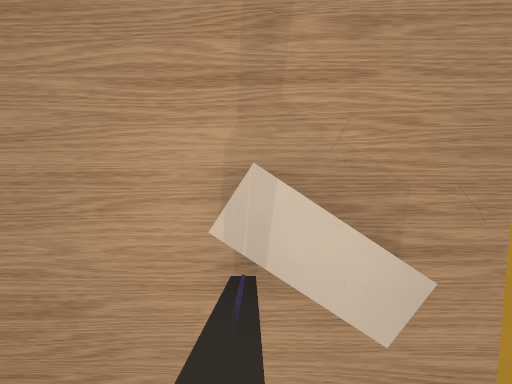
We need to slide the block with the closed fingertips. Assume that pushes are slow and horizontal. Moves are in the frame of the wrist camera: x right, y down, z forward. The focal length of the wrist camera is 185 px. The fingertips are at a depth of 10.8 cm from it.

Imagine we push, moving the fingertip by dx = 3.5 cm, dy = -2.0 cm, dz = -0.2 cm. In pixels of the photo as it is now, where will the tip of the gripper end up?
(304, 251)

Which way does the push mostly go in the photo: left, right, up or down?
right

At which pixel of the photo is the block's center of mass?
(314, 247)

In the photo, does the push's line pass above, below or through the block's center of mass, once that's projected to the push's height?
Through it

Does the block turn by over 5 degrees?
No

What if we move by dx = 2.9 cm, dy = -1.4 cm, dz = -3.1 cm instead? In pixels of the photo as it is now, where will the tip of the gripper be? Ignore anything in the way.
(307, 287)

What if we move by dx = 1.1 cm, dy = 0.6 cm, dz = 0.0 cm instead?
(262, 294)
